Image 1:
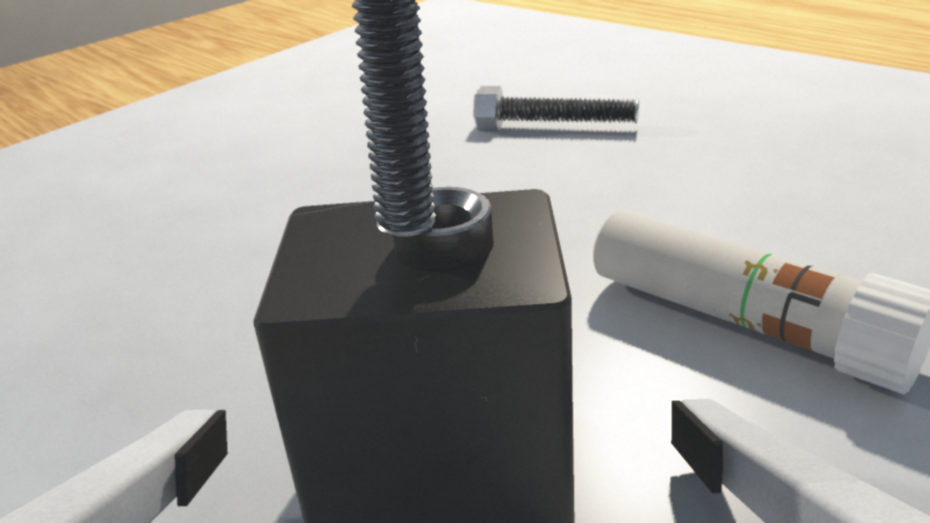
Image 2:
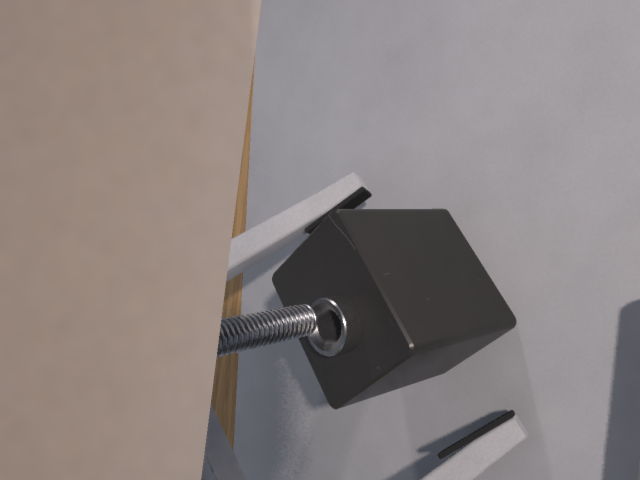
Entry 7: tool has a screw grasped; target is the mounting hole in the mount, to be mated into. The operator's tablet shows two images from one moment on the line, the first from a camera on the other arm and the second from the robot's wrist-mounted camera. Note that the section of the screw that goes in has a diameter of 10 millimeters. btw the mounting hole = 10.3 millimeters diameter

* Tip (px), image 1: [405, 223]
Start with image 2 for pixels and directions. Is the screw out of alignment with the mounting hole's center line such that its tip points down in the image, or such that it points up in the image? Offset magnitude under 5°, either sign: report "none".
none
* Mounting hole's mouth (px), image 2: [324, 327]
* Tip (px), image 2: [306, 319]
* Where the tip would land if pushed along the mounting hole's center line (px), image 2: [307, 319]
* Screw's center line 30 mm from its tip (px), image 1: [389, 43]
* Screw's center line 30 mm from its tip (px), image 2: [226, 336]
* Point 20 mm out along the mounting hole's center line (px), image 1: [428, 96]
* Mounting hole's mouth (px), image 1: [440, 208]
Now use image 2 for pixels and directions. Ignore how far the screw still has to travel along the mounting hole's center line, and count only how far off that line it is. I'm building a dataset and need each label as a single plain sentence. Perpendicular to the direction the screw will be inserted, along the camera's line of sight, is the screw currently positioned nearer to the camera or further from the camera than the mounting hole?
It is positioned further from the camera.
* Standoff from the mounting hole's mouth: 0 mm
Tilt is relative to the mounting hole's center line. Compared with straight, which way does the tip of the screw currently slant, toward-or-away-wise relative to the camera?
Away from the camera
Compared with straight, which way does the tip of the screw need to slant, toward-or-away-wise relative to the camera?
Toward the camera
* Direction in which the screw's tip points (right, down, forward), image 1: [0.05, 0.86, 0.51]
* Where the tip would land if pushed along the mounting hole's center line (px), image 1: [406, 225]
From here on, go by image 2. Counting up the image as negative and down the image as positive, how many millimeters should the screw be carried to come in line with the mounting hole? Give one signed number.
+3 mm
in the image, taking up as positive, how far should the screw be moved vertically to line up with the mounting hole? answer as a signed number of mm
-3 mm
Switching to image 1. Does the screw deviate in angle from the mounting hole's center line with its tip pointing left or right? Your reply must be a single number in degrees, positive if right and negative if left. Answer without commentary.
-2
